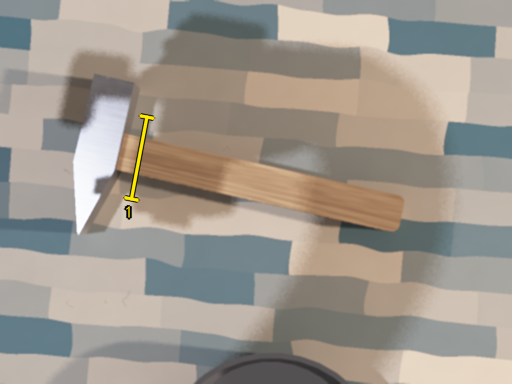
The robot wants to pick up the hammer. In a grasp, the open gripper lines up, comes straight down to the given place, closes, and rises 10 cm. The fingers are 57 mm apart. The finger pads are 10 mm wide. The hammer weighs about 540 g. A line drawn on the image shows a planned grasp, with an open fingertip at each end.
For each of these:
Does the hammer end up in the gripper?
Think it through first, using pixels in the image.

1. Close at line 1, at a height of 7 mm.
Open fingertips: (131, 198) and (146, 117)
Way in: clear.
The fingers overlap it by 14 mm from their tips.
Width at the pads: 24 mm
Once gripped, the pads press on it head-on.
Weight: about 540 g
Center of mass: (120, 147), 13 mm horizontally from the middle of where it's gripped
The pads can hold that.
Answer: Yes
